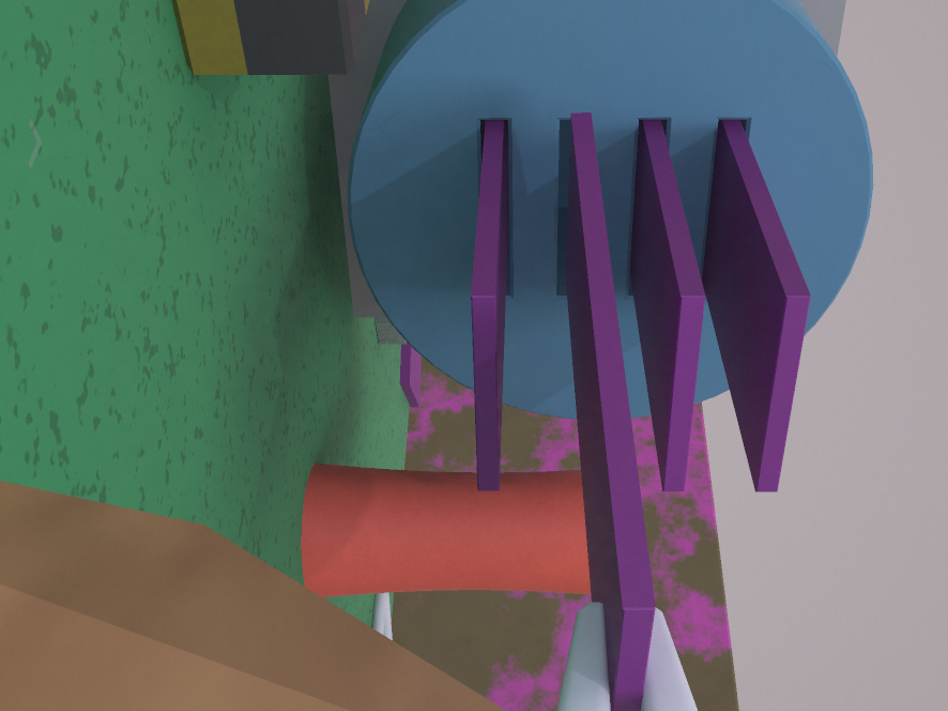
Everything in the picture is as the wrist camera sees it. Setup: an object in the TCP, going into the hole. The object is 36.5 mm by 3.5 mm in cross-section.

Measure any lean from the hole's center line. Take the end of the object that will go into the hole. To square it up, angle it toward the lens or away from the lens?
Away from the lens
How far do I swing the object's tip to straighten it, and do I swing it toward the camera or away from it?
9°, away from the camera
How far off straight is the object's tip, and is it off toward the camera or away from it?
9°, toward the camera
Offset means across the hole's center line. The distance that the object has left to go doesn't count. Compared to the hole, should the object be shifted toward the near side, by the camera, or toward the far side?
Toward the far side, 7.9 mm.
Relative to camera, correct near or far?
Far
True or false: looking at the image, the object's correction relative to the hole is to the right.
False
